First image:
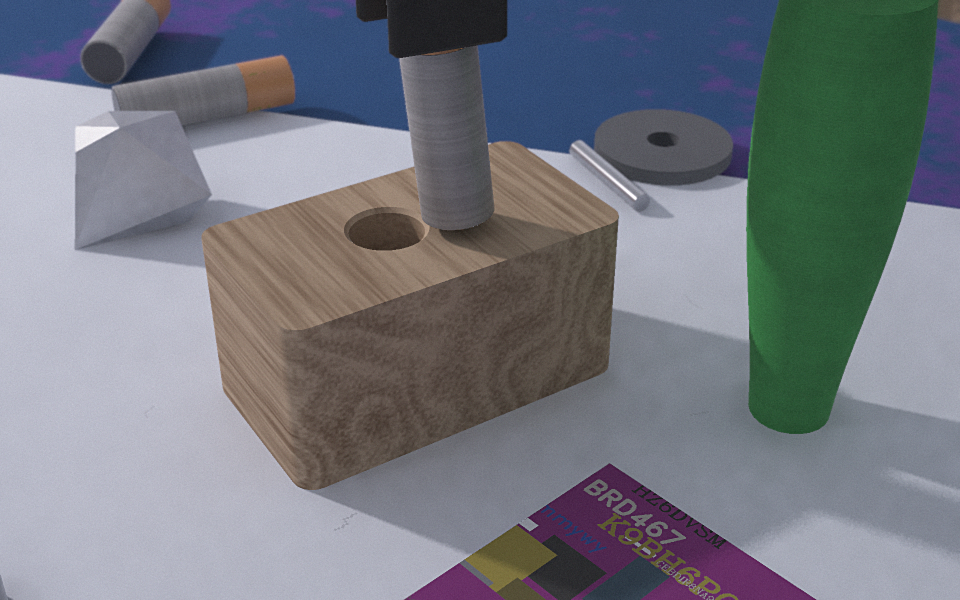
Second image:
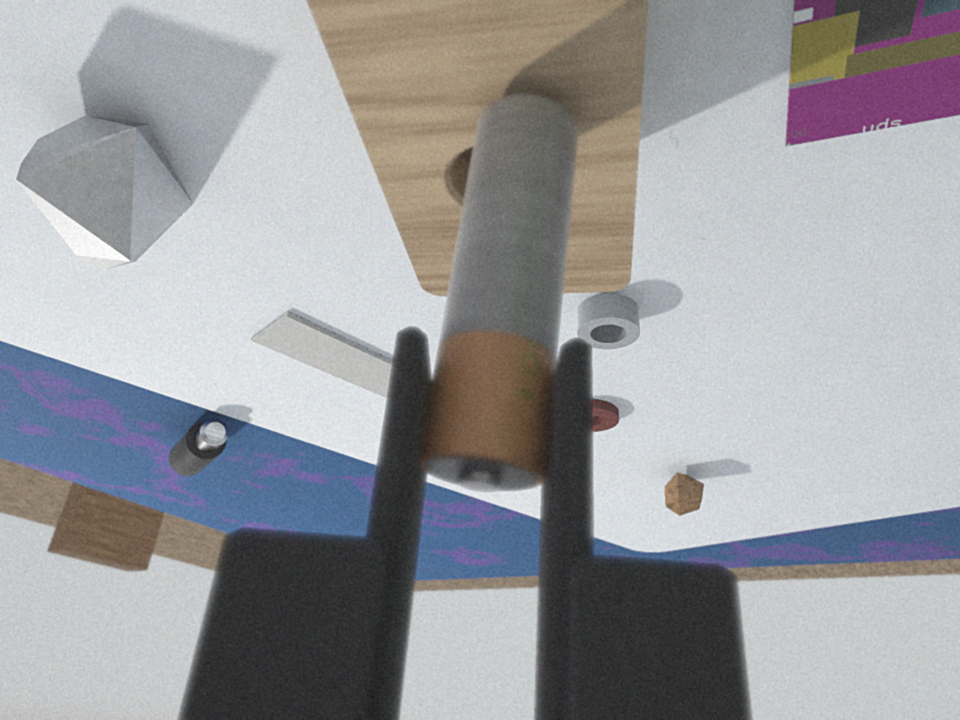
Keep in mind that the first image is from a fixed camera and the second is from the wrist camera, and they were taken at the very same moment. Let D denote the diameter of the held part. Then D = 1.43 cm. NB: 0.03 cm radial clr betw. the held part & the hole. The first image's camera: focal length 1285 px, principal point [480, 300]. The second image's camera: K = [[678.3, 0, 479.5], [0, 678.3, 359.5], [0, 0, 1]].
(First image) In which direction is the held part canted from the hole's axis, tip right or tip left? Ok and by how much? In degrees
5° right
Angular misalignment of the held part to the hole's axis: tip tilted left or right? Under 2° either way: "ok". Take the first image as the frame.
Right
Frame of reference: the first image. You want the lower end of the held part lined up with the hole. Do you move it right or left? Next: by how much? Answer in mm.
13.9 mm left
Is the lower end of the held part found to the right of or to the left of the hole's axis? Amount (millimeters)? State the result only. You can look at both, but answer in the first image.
13.9 mm right
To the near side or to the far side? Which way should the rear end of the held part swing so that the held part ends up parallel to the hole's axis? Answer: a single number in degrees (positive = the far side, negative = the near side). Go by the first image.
-2
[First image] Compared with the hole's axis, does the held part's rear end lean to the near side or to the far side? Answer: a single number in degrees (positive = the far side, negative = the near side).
+2
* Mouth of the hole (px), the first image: [386, 228]
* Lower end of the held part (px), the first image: [458, 213]
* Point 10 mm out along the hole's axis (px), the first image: [384, 182]
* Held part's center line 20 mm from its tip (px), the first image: [446, 119]
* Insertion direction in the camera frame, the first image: [0.00, 0.83, 0.56]
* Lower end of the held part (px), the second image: [527, 130]
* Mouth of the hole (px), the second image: [495, 181]
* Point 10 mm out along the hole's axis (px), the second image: [491, 230]
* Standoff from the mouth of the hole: 2.6 mm
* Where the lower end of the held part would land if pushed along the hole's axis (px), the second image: [528, 118]
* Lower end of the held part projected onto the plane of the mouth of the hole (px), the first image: [458, 224]
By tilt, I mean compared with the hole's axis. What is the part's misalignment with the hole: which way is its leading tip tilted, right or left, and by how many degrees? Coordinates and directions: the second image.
Right, 4 degrees
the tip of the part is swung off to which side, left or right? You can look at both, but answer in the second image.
right
